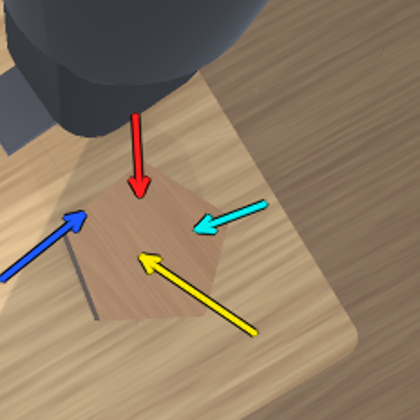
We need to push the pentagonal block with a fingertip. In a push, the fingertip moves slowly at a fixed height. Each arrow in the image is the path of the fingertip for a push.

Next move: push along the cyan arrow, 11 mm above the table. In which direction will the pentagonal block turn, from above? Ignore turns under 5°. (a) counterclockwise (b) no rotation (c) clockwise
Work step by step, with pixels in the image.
The push goes from (264, 204) to (197, 229).
In the image, it goes mostly left.
The center of mass is at (143, 249).
The push's line passes through the center of mass.
Pushing left, through the center of mass, slides it with almost no turn.
Answer: b
